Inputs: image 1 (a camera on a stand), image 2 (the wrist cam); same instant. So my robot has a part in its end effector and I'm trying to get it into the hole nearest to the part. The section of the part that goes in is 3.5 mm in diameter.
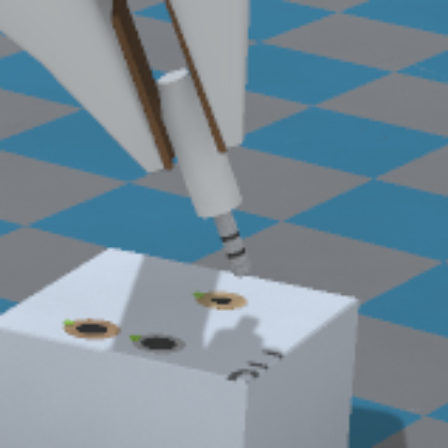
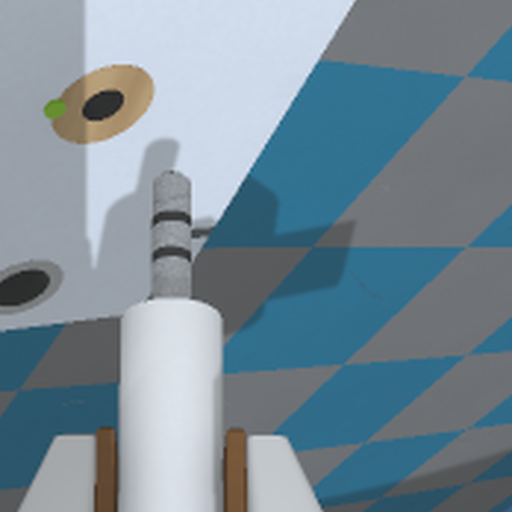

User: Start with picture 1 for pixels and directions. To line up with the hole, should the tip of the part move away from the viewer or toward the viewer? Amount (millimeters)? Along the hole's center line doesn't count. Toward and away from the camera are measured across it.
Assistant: Away, 3.8 mm
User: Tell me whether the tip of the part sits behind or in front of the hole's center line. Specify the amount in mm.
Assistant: In front, 3.8 mm
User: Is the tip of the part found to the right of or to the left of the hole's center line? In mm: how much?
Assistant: Right, 3.8 mm
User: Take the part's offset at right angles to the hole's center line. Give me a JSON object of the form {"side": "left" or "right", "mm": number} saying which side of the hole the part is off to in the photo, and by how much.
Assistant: {"side": "right", "mm": 3.8}
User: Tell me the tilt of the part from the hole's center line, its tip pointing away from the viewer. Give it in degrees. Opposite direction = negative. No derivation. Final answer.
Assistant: +2.7
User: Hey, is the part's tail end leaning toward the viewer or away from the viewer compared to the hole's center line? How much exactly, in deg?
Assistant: Toward, 2.7°
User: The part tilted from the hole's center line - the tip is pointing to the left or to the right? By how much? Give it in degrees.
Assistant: Right, 21.9°
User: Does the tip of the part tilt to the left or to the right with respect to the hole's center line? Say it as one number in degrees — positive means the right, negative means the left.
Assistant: +21.9
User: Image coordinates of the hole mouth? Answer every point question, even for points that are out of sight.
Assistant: (221, 300)
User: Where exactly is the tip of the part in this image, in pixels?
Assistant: (243, 274)
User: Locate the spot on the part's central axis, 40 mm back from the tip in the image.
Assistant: (173, 78)
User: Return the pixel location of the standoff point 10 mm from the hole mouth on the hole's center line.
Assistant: (224, 250)
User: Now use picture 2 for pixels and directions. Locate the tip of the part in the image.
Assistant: (172, 178)
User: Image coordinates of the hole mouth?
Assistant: (103, 105)
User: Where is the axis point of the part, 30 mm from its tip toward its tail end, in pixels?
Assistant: (170, 497)
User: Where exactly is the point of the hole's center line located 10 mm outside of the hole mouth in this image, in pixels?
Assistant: (144, 195)
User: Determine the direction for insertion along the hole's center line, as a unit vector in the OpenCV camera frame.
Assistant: [-0.37, -0.88, 0.31]
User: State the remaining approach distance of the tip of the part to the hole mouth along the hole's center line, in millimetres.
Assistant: 6.9 mm
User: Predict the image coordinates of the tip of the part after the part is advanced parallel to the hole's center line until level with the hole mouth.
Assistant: (144, 119)
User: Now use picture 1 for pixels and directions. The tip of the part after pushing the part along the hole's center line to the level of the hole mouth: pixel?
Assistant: (241, 309)
